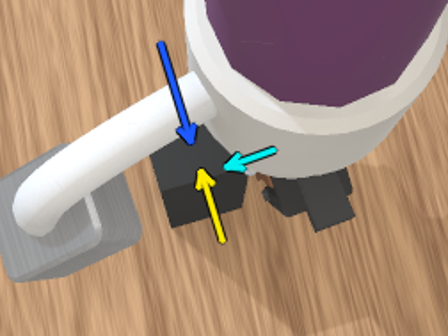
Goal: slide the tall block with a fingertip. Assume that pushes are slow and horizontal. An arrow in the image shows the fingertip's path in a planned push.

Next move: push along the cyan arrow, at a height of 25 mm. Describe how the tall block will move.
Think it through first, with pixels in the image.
The push goes from [273, 150] to [227, 166].
In the image, it goes mostly left.
The center of mass is at [196, 170]. Projected to the push's height, it's at [197, 177].
The push's line passes through the center of mass.
Pushing left, through the center of mass, slides it with almost no turn.
Answer: It slides along with almost no turn.
